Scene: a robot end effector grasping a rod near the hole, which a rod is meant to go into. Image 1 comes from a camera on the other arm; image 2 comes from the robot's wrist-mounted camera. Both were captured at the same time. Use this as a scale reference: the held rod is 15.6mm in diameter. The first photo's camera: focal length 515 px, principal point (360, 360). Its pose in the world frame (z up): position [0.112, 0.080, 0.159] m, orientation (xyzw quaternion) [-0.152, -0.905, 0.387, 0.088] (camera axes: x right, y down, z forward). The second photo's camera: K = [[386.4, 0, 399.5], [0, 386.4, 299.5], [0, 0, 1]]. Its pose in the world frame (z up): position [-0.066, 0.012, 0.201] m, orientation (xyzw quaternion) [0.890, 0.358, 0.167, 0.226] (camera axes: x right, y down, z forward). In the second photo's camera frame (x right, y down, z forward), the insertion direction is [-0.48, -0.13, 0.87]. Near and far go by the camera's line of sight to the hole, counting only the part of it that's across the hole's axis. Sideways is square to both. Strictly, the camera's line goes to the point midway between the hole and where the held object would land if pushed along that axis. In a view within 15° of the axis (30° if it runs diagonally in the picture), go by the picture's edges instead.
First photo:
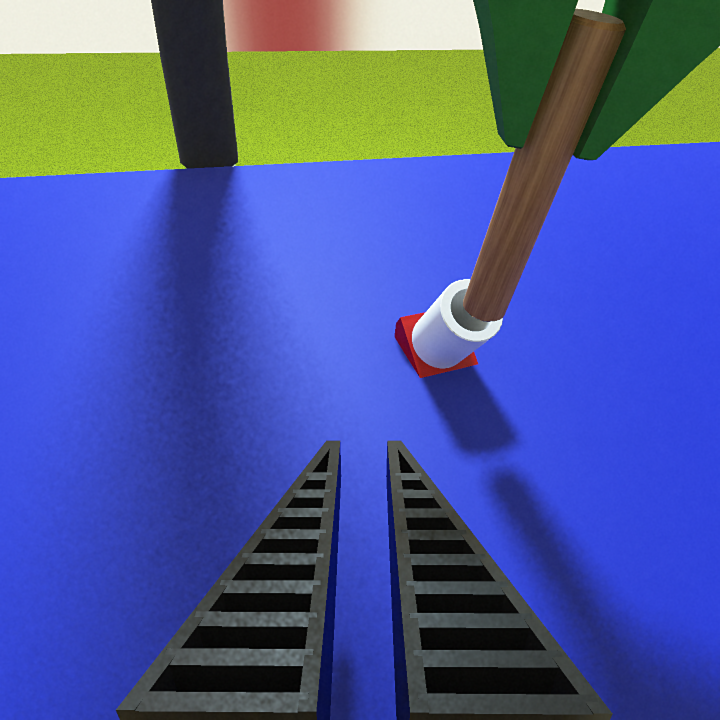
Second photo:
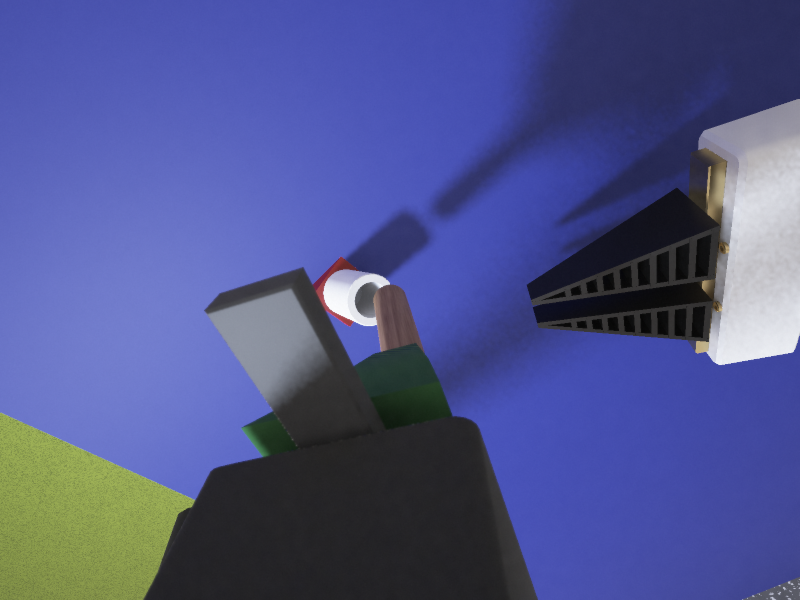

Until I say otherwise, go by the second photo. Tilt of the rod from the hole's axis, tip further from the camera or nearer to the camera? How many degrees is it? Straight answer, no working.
14.2 degrees further
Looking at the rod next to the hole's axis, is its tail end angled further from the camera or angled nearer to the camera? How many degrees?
14.2 degrees nearer
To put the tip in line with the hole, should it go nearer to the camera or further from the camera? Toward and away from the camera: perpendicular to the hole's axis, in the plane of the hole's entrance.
Nearer
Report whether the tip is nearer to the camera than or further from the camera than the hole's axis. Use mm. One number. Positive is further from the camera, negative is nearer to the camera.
+3.7
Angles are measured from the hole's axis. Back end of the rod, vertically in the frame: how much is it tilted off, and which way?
23.7°, down
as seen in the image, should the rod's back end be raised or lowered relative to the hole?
it should be raised.
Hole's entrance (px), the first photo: (472, 309)
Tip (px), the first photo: (483, 309)
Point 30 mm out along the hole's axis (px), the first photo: (509, 274)
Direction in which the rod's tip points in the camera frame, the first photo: [-0.13, 0.70, 0.70]
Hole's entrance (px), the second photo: (371, 300)
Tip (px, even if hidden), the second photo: (389, 298)
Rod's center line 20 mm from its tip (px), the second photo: (394, 319)
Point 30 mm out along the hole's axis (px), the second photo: (400, 309)
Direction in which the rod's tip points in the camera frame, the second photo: [-0.13, -0.44, 0.89]
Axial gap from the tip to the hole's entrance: 10.9 mm
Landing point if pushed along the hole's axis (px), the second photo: (379, 295)
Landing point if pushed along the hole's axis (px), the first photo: (470, 320)
